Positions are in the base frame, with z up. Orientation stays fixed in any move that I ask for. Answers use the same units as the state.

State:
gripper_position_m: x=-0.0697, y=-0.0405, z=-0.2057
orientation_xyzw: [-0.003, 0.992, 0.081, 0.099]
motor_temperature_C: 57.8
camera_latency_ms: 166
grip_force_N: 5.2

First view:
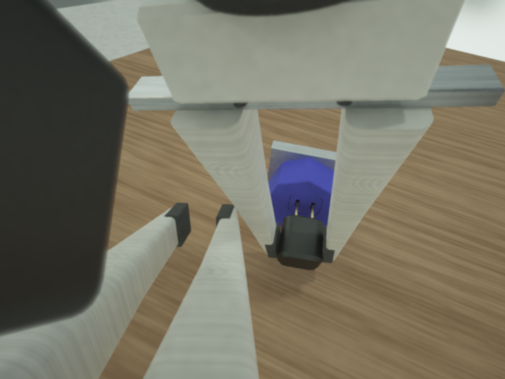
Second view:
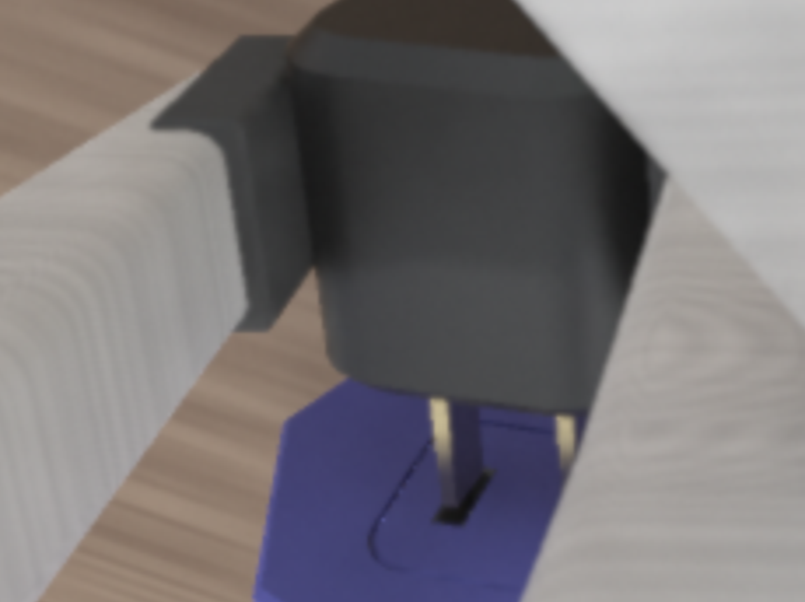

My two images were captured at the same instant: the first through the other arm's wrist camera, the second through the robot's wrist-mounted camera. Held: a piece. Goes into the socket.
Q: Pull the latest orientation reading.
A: [-0.003, 0.992, 0.081, 0.099]
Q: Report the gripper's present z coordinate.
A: -0.2057 m
